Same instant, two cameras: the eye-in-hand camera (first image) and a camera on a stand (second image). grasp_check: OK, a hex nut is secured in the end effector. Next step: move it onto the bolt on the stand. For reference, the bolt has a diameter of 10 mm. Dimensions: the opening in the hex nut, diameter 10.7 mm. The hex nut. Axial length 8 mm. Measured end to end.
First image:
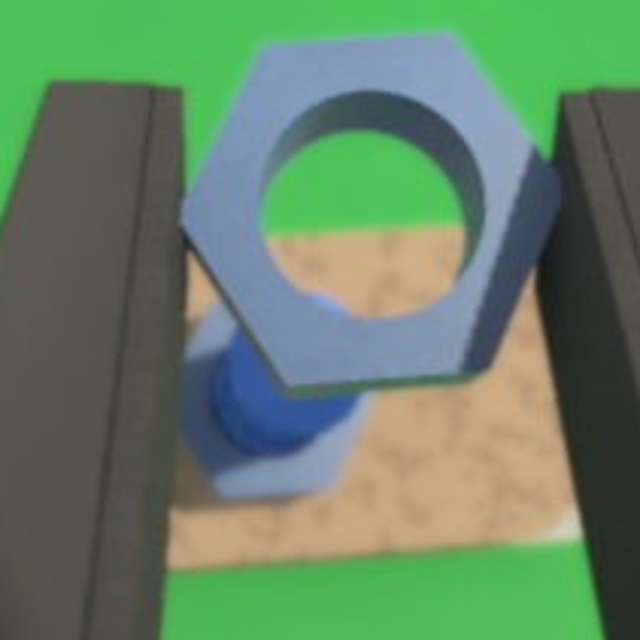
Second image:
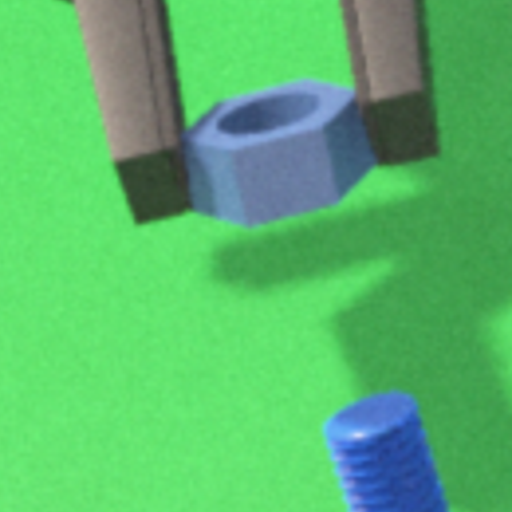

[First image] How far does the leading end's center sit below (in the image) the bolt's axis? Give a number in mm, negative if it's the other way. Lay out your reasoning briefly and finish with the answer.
Leading end at (361, 232), bolt at (300, 361)
Gap along the axis ≈ 27.1 mm
Pushed straight on, it lands at (311, 302)
Its miss has a component of 59.4 px up in the image
Scale that way ≈ 14.98 px/mm
Offset = 59.4 / 14.98 = 4.0 mm
Final answer: -4.0
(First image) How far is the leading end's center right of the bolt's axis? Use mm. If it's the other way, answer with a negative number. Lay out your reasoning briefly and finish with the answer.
Leading end at (361, 232), bolt at (300, 361)
Gap along the axis ≈ 27.1 mm
Pushed straight on, it lands at (311, 302)
Its miss has a component of 11.8 px right
Scale that way ≈ 14.49 px/mm
Offset = 11.8 / 14.49 = 0.8 mm
Final answer: +0.8
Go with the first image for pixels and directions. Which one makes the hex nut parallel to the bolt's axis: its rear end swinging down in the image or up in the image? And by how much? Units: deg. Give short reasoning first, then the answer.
Leading end at (361, 232)
10 mm back along its center line: (374, 194)
If it were straight, that would be at (389, 193)
The difference has a component of 0.7 px down in the image
At about 21.66 px/mm, that's 0.7 / 21.66 = 0.0 mm
Its rear end leans asin(0.0 / 10) = 0° that way
Final answer: 0°
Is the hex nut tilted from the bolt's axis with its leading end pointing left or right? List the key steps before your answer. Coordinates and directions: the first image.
Leading end at (361, 232)
10 mm back along its center line: (374, 194)
If it were straight, that would be at (389, 193)
The difference has a component of 15.0 px left
At about 21.55 px/mm, that's 15.0 / 21.55 = 0.7 mm
Its rear end leans asin(0.7 / 10) = 4° that way, so its leading end points right
Final answer: right
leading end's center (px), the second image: (287, 191)
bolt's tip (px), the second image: (368, 413)
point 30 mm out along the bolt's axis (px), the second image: (285, 150)
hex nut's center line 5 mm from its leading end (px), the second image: (276, 146)
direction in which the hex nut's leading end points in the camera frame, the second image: [0.17, 0.96, 0.24]
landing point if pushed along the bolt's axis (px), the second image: (362, 430)
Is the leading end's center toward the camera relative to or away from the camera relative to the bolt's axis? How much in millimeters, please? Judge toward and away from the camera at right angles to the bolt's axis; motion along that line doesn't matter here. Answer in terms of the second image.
toward, 3.9 mm
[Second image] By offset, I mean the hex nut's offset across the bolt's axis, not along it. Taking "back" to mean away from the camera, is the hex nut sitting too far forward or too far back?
too far forward
